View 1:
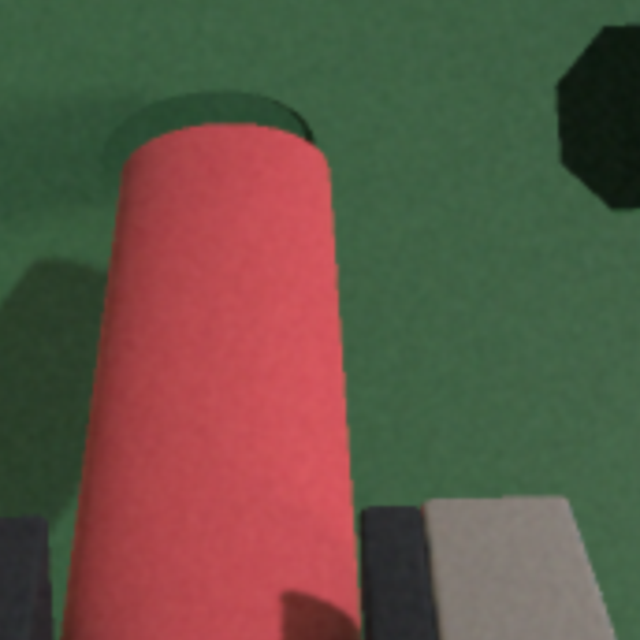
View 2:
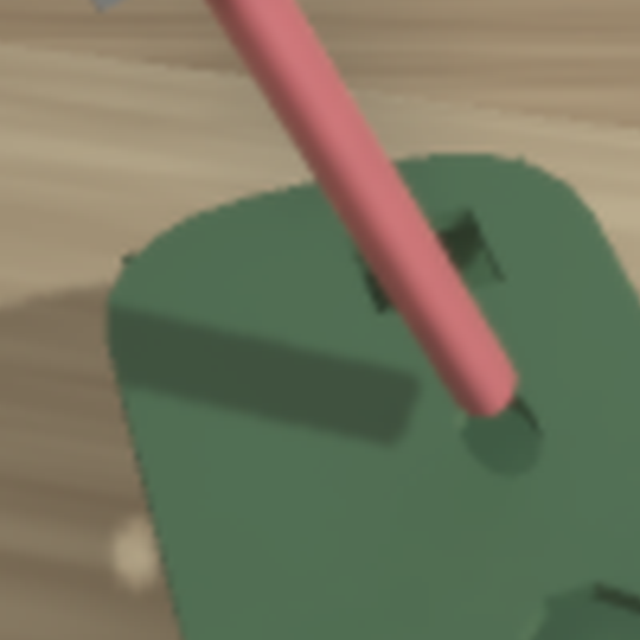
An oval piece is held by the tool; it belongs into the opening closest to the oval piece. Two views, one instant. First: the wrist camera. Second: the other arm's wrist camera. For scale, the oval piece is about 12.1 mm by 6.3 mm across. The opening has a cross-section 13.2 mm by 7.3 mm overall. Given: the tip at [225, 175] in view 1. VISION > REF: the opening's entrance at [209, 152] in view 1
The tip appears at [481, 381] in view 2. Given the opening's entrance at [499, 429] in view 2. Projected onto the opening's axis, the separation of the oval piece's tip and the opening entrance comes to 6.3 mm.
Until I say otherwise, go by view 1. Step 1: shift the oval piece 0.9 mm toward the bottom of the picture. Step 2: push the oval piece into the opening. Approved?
No. That move goes the wrong way. Swing the oval piece's back end 11.8 degrees to the right and 17.8 degrees toward the top of the picture, pivoting on its tip. Move the oval piece 0.9 mm toward the top of the picture. Then slide it straight in.
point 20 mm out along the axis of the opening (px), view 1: [283, 174]
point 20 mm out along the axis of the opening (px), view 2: [475, 271]
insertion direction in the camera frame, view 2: [0.02, 0.71, 0.71]
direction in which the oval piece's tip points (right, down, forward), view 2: [0.37, 0.72, 0.58]
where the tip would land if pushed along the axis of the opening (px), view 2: [489, 429]
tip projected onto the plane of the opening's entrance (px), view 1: [204, 168]
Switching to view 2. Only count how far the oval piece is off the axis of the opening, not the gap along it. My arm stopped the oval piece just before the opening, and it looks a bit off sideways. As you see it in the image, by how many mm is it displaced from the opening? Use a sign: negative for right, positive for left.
+1.0 mm
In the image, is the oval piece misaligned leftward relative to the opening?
Yes
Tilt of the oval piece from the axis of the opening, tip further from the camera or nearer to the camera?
nearer
